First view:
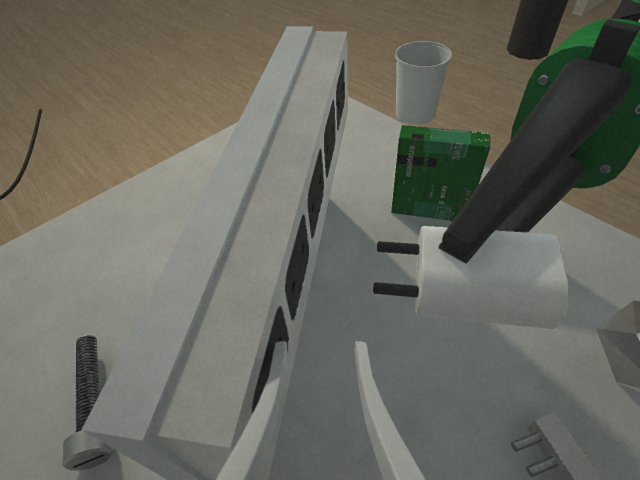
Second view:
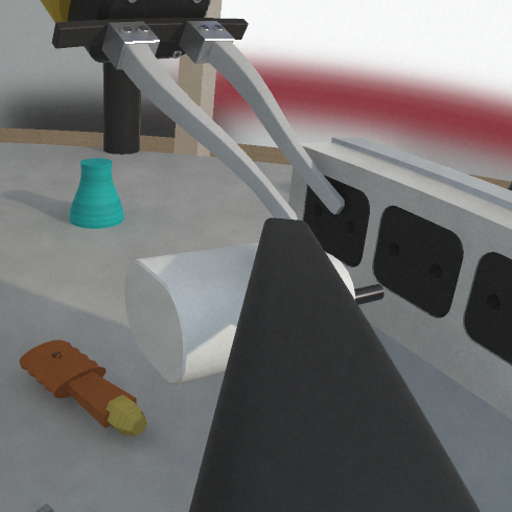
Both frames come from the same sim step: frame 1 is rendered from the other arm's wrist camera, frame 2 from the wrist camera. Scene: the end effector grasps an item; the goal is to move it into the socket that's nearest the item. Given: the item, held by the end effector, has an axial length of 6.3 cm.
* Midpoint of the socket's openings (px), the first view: (298, 267)
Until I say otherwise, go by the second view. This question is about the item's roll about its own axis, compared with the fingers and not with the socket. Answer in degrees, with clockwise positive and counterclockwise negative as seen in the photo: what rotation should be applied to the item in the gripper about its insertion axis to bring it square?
+3.8°
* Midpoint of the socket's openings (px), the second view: (414, 260)
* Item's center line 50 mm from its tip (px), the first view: (513, 277)
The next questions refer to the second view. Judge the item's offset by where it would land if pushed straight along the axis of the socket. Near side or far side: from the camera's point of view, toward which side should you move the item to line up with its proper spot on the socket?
Far side
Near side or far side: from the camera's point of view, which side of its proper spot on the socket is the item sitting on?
Near side
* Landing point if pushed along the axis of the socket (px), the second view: (423, 265)
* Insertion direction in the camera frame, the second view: [0.84, -0.16, 0.52]
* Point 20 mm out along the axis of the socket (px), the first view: (349, 272)
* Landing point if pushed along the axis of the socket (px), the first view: (300, 259)
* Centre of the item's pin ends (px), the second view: (356, 279)
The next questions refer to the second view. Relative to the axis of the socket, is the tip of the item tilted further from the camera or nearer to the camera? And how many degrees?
Further, 0.6 deg
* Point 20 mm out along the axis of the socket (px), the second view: (370, 269)
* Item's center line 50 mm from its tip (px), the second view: (200, 310)
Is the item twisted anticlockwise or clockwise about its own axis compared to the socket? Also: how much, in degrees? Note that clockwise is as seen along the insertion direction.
Anticlockwise, 3.8 deg
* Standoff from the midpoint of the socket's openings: 29.4 mm
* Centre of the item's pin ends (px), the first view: (375, 266)
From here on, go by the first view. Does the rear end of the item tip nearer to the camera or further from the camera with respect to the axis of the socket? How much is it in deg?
Nearer, 0.7 deg
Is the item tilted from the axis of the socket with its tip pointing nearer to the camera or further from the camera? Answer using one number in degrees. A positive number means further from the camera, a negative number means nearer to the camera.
0.7
